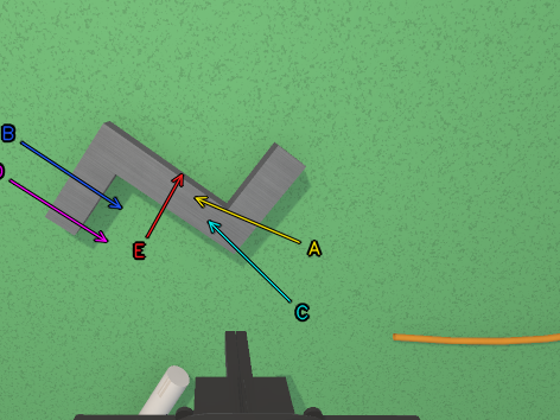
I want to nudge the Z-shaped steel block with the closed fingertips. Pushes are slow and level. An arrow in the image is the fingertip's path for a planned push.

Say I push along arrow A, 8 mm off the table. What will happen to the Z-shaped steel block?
It slides along with almost no turn.
